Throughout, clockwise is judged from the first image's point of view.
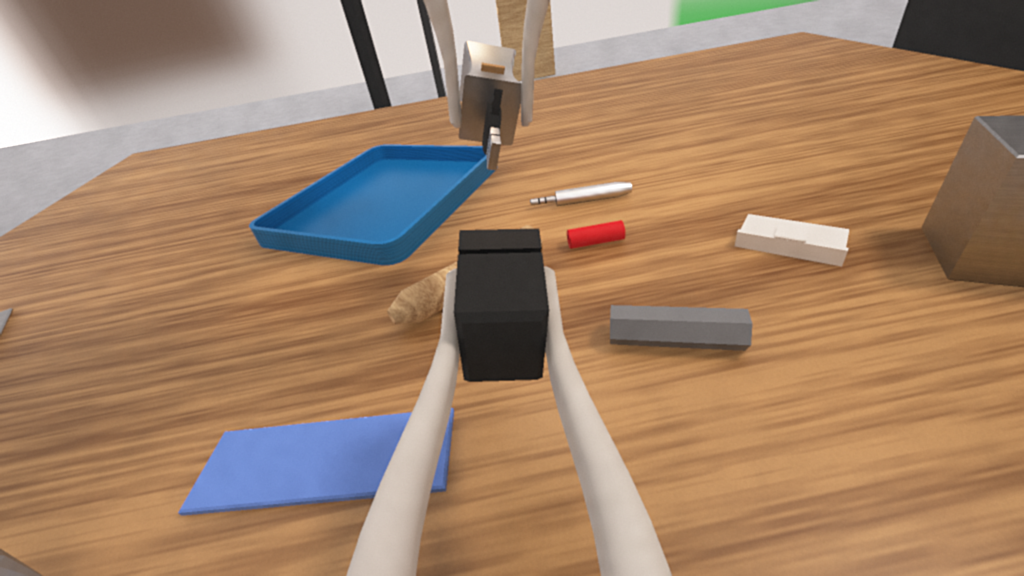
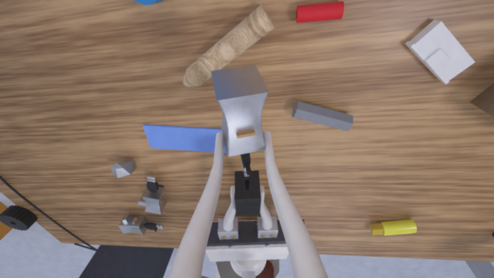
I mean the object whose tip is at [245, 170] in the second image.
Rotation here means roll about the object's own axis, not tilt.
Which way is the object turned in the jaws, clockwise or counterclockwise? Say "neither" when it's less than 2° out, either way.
clockwise
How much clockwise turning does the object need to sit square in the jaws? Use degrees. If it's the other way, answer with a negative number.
-10
